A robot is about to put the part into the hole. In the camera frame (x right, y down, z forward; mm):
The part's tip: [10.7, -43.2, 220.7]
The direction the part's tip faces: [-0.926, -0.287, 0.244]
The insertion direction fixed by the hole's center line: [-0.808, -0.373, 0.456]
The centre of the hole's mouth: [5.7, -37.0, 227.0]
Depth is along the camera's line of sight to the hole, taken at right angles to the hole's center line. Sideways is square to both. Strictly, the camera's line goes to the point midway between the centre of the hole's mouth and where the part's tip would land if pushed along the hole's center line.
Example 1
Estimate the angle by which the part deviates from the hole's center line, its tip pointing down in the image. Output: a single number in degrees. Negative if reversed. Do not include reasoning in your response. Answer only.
5
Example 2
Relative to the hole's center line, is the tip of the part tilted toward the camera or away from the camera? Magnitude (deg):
14 deg toward
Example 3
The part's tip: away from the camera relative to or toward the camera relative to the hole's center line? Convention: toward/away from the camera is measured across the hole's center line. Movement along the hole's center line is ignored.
Toward
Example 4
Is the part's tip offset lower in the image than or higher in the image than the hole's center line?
Higher
